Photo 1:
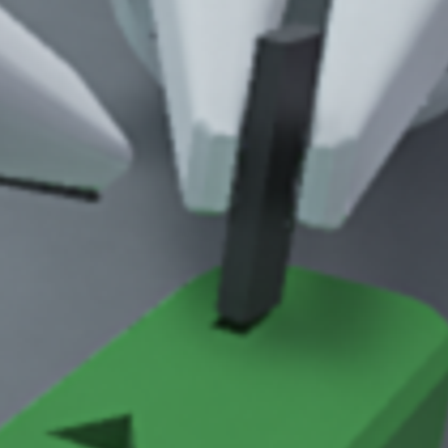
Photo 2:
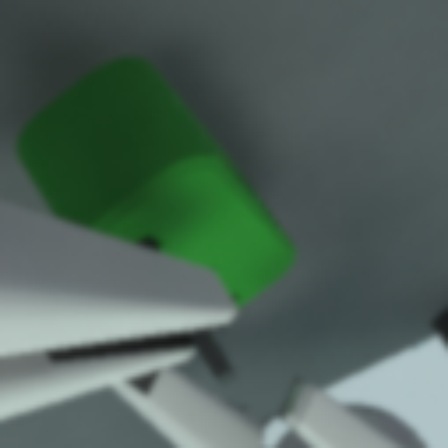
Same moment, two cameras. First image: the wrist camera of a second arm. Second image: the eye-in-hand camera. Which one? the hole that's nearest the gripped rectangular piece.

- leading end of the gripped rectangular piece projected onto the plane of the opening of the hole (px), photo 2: [143, 244]
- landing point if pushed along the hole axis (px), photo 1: [247, 312]
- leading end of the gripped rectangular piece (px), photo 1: [248, 308]
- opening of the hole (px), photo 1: [242, 317]

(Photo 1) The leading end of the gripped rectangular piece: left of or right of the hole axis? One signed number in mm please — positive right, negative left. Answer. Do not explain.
+0.5

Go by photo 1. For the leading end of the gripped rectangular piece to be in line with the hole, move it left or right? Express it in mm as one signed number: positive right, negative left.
-0.5
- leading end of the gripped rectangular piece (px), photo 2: [145, 246]
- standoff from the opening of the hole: 0.5 mm
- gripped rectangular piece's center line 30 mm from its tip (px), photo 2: [225, 374]

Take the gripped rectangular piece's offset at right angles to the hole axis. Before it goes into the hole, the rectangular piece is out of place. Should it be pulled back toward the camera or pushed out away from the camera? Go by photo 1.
Pulled back

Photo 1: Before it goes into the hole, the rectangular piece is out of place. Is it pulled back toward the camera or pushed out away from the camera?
Pushed out
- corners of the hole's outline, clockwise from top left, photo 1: [209, 326], [240, 300], [274, 309], [244, 336]
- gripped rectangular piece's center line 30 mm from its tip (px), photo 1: [290, 40]
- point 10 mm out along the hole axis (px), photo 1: [254, 233]

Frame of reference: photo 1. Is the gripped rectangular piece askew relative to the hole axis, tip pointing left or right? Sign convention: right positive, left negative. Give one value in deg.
0

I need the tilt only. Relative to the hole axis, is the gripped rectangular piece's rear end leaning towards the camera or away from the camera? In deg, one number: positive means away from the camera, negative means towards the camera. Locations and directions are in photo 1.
+2

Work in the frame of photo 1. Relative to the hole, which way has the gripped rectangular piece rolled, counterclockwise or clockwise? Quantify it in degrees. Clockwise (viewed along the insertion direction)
Hard to tell from this view: somewhere between 20° clockwise and 8° counterclockwise. I'd look again from closer, or from another side.

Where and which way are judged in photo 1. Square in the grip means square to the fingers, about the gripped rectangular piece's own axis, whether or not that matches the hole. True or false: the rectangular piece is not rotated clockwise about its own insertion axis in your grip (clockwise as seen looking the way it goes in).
False

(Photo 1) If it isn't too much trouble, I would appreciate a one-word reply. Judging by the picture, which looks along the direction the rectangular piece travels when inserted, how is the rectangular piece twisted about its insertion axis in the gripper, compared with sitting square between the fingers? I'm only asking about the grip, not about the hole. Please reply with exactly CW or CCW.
CW
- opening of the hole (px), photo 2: [147, 246]
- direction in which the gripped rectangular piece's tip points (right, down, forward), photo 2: [-0.52, -0.80, 0.29]
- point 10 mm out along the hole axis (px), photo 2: [174, 287]

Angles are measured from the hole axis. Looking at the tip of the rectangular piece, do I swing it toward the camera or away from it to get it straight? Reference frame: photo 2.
Toward
